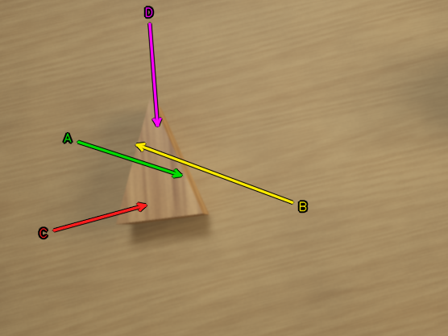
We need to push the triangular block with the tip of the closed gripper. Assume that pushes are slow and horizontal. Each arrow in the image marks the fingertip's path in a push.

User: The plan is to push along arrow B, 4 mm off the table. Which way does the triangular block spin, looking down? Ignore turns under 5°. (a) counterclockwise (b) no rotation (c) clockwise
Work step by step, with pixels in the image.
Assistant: The push goes from [292, 202] to [137, 144].
In the image, it goes mostly left.
The center of mass is at [162, 179].
The push's line passes above the center of mass.
Pushing left, above the center of mass, turns it counterclockwise.
Answer: a
